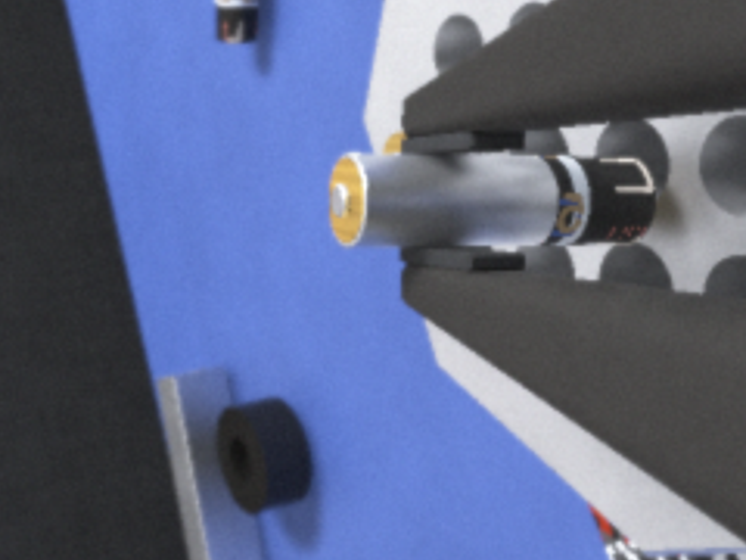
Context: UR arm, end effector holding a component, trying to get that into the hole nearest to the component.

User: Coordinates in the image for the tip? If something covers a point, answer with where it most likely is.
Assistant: [628, 200]
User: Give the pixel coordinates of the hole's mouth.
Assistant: [630, 162]
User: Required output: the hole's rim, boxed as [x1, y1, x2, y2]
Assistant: [594, 116, 669, 208]
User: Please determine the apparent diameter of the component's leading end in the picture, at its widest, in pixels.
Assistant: 87 px
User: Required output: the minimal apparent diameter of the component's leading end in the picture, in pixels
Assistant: 57 px
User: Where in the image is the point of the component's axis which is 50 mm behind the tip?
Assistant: [344, 200]
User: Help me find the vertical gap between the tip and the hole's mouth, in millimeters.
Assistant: 4.0 mm
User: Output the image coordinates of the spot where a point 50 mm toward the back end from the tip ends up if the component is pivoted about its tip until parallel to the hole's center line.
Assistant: [376, 241]
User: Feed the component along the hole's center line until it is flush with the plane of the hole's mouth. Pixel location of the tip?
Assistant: [645, 198]
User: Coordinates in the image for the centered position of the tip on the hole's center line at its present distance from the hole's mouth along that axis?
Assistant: [613, 165]
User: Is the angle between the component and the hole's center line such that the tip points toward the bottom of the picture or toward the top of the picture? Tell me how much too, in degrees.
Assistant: Down, 7.7°
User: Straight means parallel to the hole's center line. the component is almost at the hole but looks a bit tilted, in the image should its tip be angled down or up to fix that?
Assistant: its tip should be angled up.
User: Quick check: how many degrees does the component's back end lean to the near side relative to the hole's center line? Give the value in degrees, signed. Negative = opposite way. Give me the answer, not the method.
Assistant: -9.5
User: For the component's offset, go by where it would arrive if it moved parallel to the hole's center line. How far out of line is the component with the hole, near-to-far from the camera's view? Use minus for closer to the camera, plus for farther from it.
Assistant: -1.8 mm
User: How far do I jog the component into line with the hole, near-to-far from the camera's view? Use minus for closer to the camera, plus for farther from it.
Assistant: +1.8 mm
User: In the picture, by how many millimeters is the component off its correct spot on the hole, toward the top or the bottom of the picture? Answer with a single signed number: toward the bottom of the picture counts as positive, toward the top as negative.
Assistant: +6.2 mm
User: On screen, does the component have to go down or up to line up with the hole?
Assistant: Up
